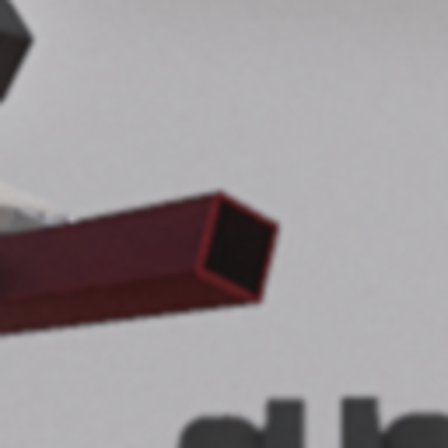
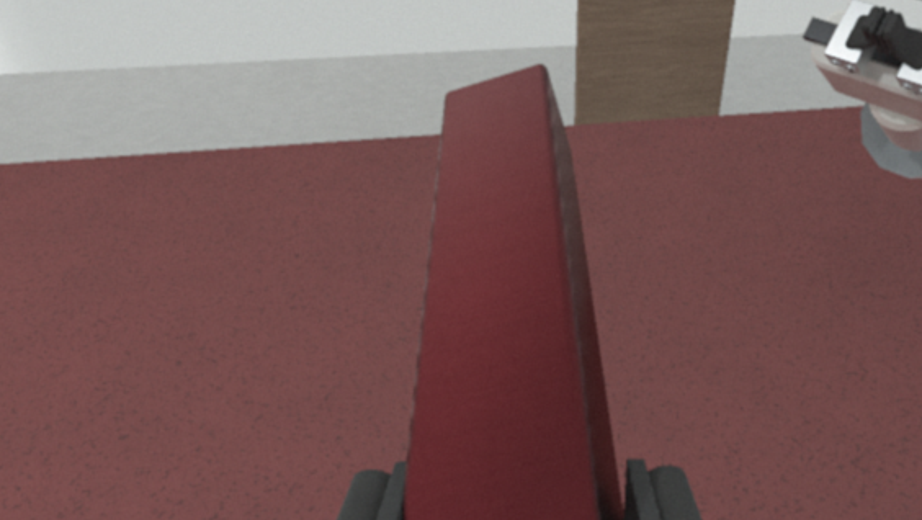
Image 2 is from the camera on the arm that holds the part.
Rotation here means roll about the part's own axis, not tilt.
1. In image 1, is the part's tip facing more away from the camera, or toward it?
toward
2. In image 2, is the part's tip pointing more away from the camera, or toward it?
away
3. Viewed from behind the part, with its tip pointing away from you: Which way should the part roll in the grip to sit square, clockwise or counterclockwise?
clockwise
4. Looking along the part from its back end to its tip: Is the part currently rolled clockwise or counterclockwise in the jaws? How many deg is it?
counterclockwise, 16 degrees
